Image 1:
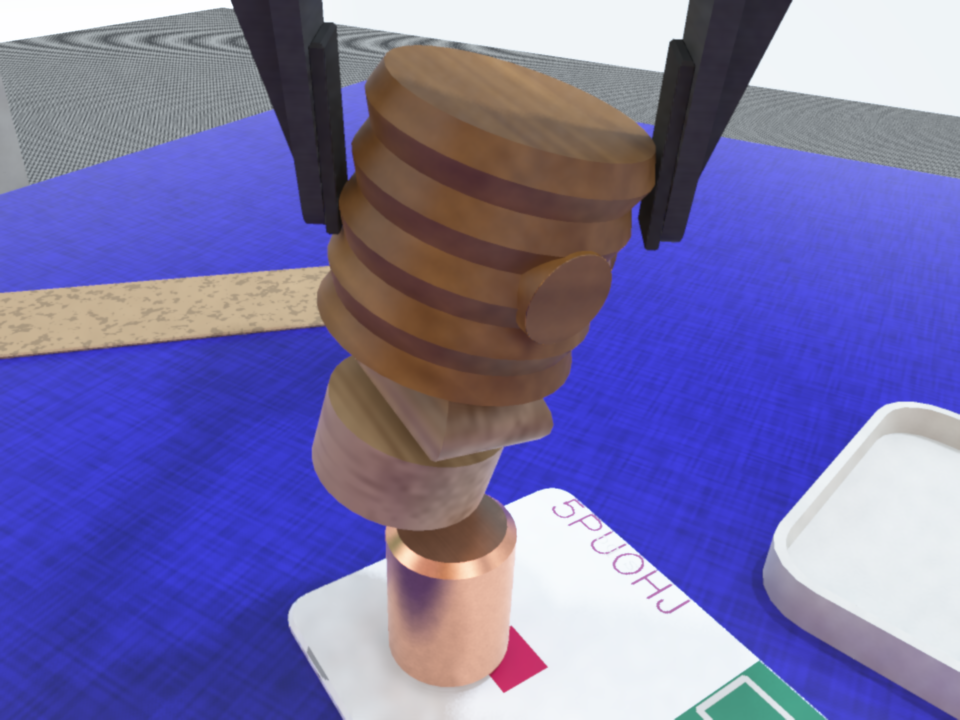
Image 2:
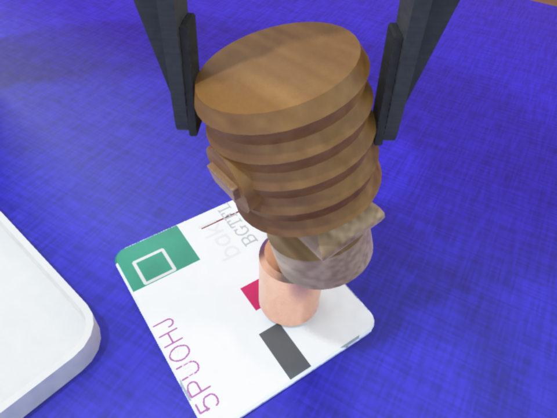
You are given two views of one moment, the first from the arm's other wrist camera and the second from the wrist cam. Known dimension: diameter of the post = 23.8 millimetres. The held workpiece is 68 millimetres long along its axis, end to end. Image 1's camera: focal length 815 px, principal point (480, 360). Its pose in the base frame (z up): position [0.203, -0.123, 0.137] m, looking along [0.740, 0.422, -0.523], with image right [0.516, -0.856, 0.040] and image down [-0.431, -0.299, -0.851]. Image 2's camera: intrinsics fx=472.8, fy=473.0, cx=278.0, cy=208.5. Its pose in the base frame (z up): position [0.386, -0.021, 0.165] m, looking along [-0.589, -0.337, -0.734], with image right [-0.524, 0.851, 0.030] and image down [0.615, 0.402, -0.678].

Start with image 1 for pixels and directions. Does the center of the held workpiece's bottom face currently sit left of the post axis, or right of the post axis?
left
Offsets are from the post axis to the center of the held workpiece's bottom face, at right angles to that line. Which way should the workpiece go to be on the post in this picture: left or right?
right
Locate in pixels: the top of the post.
(451, 522)
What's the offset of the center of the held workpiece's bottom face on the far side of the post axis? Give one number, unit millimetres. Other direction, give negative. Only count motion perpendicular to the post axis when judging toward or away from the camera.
6
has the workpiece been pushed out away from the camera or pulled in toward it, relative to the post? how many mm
pushed out away from the camera, 6 mm
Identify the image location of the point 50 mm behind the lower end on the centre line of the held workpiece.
(483, 216)
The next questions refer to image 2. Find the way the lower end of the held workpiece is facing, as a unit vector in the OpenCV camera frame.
[0.23, 0.68, 0.69]
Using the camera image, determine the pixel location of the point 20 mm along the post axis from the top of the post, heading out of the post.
(296, 213)
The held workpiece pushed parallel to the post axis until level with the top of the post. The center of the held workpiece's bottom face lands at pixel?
(321, 264)
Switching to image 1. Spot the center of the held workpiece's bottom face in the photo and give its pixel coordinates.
(400, 464)
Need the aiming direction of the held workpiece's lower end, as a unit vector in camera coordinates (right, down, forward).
[-0.30, 0.80, 0.53]
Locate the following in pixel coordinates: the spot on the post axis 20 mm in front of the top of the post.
(454, 432)
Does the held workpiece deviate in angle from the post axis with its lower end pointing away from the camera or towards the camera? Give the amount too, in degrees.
away, 2.6 deg
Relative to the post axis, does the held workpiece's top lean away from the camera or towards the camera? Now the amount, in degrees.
towards, 2.6 deg
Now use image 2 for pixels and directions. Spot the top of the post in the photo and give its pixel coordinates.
(292, 251)
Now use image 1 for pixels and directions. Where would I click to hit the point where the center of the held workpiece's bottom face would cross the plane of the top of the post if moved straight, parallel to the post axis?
(400, 501)
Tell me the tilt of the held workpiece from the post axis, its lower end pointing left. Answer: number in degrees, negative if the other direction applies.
14.9
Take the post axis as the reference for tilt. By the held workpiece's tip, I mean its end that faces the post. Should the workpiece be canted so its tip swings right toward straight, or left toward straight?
Right
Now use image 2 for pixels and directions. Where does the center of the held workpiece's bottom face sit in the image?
(323, 249)
